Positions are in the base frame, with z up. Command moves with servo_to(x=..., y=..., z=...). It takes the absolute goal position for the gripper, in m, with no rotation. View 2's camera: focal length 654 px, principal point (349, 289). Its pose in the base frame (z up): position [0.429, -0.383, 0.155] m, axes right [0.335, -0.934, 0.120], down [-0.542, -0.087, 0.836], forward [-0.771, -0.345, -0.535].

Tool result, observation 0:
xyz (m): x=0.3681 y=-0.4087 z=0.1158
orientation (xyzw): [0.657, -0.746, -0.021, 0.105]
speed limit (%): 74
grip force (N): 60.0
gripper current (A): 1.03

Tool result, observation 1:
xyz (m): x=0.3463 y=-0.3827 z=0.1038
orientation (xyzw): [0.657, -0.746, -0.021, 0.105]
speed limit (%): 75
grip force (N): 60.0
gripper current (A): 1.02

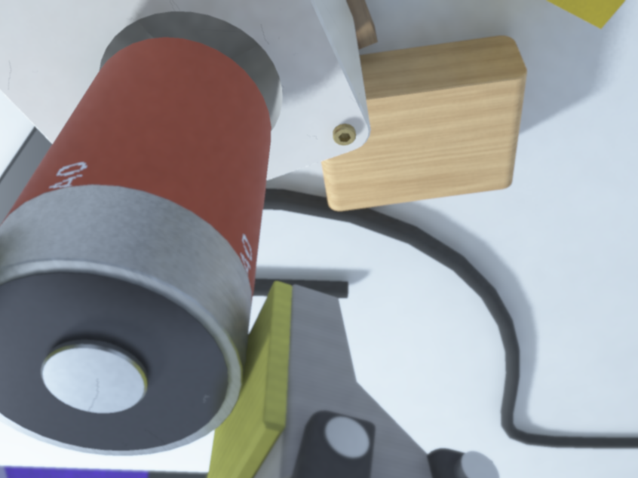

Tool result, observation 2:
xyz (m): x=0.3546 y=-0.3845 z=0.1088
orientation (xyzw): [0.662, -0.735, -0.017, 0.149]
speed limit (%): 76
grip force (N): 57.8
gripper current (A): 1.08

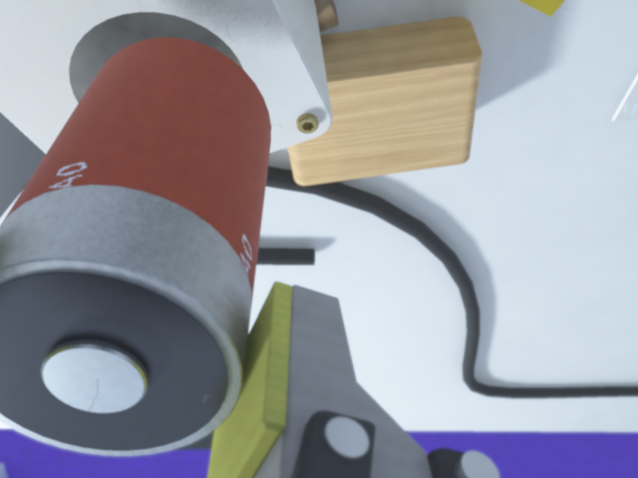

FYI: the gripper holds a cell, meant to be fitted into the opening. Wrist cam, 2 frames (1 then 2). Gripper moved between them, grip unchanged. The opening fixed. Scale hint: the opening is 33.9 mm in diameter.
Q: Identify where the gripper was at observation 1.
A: x=0.3463 y=-0.3827 z=0.1038
